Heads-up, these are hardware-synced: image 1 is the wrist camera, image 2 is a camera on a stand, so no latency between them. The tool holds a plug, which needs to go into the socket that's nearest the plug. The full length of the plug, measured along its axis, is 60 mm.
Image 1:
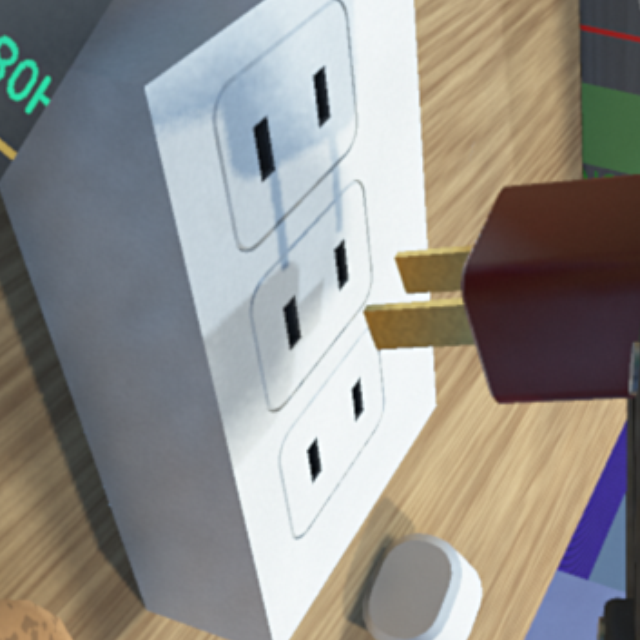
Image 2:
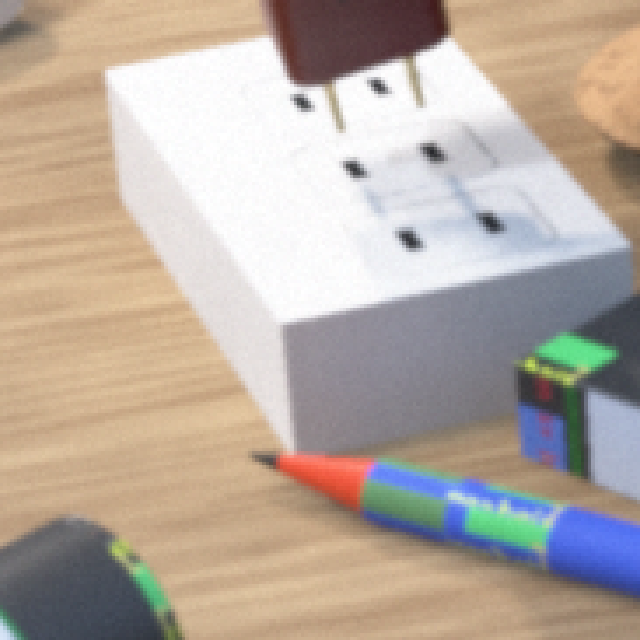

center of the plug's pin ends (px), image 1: (384, 299)
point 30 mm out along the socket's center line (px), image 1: (525, 351)
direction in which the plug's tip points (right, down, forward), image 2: [0.16, 0.60, 0.78]
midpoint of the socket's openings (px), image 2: (393, 160)
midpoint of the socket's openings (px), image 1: (317, 293)
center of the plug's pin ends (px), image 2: (377, 110)
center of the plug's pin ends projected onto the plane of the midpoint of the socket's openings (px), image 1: (325, 283)
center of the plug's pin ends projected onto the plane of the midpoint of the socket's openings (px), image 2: (382, 164)
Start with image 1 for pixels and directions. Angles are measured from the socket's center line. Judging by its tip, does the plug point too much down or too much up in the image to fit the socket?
down
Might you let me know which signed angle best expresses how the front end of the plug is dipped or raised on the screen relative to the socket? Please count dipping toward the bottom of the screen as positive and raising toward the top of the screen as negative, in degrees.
+18°
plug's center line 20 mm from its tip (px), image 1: (527, 289)
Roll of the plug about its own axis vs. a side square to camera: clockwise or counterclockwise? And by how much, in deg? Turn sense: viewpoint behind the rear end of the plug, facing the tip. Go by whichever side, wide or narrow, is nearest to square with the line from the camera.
34 degrees counterclockwise
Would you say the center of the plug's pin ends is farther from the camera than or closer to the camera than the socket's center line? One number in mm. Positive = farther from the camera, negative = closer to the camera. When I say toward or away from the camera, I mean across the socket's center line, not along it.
1.2
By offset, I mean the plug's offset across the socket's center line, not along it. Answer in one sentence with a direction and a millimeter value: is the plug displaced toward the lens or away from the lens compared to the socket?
It is displaced 1.2 mm away from the lens.
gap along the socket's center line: 9.0 mm
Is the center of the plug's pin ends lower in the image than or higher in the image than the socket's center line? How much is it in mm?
1.6 mm higher
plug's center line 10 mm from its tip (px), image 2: (365, 60)
